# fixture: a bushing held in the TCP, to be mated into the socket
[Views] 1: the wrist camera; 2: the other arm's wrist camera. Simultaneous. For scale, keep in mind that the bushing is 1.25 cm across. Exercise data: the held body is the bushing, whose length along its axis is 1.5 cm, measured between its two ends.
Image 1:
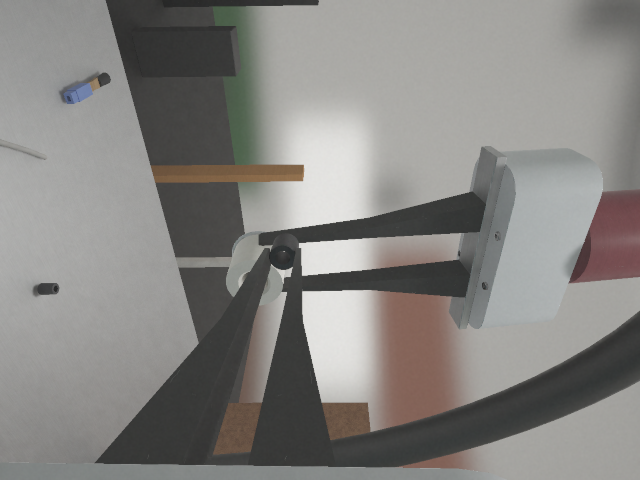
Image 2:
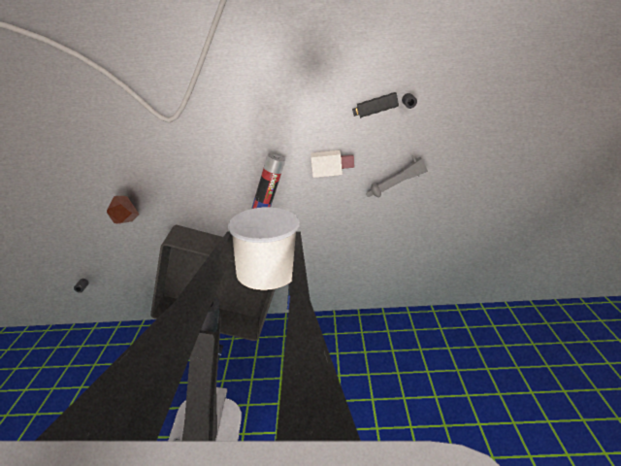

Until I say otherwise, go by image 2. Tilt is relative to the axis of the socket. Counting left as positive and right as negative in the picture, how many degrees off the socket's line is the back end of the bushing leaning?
10.0°

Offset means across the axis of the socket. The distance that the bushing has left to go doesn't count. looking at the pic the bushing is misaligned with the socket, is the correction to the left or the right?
to the right

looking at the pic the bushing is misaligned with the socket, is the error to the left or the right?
to the left

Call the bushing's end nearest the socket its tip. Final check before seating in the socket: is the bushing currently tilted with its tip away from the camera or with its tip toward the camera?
It is tilted with its tip 4.1° toward the camera.

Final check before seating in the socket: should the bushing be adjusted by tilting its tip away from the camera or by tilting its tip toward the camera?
It should be adjusted by tilting its tip 4.1° away from the camera.

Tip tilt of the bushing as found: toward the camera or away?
As found, the tip is tilted 4.1° toward the camera.

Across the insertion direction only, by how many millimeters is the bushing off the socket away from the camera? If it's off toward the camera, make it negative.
-12.2 mm

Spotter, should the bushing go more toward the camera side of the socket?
No
